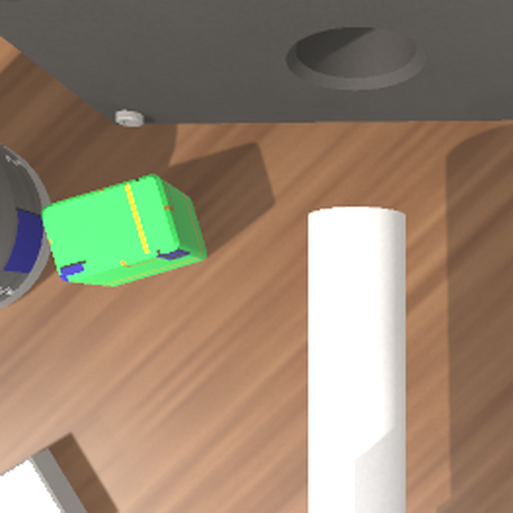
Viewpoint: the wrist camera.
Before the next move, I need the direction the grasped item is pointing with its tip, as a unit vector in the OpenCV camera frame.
[0.00, -1.00, 0.00]
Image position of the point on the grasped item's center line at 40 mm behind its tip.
(356, 453)
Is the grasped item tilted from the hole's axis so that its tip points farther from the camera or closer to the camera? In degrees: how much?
farther, 1°
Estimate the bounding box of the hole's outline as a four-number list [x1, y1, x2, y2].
[295, 32, 416, 86]
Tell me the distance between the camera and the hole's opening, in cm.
10.2 cm
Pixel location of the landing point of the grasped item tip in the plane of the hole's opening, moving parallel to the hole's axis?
(355, 67)
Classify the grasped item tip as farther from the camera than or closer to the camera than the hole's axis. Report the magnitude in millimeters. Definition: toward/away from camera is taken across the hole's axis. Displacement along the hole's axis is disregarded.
farther, 1.9 mm
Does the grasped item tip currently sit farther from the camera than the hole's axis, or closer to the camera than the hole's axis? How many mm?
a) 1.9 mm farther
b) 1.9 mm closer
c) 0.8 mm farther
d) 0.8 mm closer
a
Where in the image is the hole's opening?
(355, 62)
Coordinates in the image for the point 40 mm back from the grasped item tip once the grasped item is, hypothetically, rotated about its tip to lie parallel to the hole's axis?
(359, 452)
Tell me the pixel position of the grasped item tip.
(356, 217)
